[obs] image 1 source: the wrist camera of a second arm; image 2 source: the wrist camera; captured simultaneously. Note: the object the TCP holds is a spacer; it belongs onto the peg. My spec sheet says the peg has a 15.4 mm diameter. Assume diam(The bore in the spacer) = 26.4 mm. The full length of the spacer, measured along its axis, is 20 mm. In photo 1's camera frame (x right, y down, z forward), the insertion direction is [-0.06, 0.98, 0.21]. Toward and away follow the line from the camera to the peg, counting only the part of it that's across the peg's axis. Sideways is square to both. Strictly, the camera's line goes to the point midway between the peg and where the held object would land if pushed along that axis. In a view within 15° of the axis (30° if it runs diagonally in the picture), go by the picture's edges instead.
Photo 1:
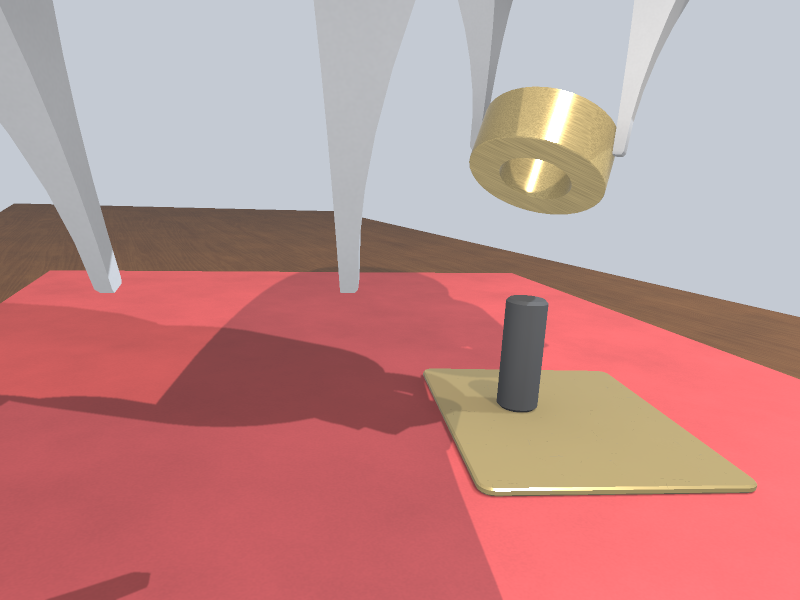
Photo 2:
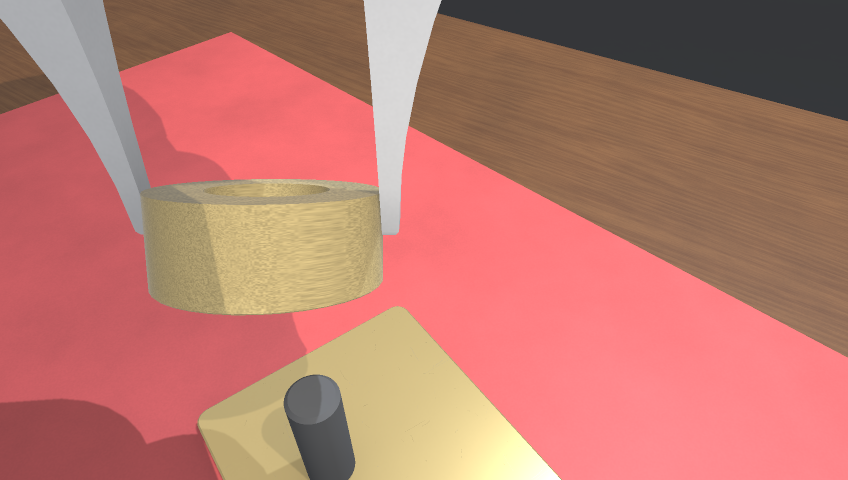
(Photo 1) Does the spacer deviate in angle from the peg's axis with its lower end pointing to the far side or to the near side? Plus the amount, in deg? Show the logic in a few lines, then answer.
If it were straight, the spacer would be seen about 90° from end-on
It's seen about 120° from end-on
Its rear end leans 120 - 90 = 30° to the far side, so its lower end points to the near side
Answer: Near side, 30°
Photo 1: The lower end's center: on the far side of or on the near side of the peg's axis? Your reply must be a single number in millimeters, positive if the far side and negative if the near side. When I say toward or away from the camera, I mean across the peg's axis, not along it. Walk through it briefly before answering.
Photo 1: lower end at [534, 179], peg at [527, 298]
Photo 2: lower end at [271, 279], peg at [311, 396]
Let g be the gap along the axis, d the offset away from photo 1's camera, and s the offset to the right in photo 1
s ≈ -1.7 mm
In photo 1 it looks 43.0 mm out along the axis: 0.98 g + 0.19 d = 43.0
In photo 2 it looks 27.0 mm out along the axis: 0.55 g + 0.83 d - 0.07 s = 27.0
Solving: g = 43.1 mm, d = 3.8 mm
Answer: 3.8
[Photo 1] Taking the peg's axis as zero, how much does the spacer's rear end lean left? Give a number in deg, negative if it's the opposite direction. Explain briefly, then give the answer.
Lower end at [534, 179]
20 mm back along its center line: [549, 133]
If it were straight, that would be at [540, 121]
The difference has a component of 10.1 px right
At about 2.83 px/mm, that's 10.1 / 2.83 = 3.6 mm
Its rear end leans asin(3.6 / 20) = 10° that way, so its lower end points left
Answer: -10
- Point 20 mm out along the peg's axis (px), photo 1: [533, 244]
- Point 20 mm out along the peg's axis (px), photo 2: [299, 352]
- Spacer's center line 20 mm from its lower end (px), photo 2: [268, 190]
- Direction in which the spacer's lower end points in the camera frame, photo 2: [-0.02, 0.98, 0.20]
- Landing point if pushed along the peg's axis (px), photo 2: [303, 385]
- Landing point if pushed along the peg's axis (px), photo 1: [523, 296]
